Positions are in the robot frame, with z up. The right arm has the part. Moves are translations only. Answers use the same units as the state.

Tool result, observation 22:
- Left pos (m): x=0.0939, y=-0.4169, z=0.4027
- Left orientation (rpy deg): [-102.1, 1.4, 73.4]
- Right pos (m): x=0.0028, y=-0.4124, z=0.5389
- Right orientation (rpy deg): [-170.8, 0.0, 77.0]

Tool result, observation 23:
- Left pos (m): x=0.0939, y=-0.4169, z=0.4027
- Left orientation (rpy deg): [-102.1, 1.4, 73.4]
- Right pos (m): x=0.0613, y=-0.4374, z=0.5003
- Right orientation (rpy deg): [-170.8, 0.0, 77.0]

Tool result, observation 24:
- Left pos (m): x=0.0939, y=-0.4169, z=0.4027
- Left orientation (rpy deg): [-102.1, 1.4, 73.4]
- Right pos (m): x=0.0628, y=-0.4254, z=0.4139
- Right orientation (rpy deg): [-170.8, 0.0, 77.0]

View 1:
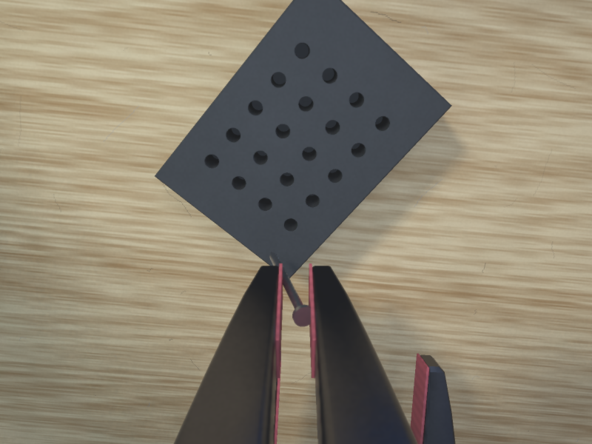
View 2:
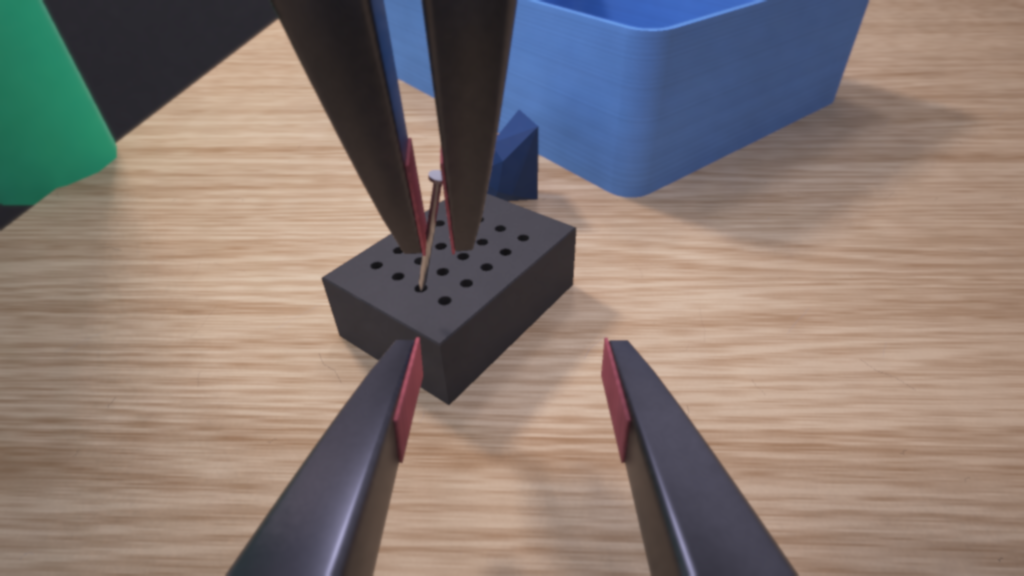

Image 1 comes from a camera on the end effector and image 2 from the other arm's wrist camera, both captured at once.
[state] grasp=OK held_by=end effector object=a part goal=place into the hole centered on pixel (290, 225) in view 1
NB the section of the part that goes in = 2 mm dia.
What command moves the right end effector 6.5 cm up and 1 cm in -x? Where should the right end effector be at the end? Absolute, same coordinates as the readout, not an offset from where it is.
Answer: x=0.0528, y=-0.4254, z=0.4789
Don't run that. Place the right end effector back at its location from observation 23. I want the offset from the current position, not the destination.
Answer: x=-0.0015, y=-0.0120, z=0.0864
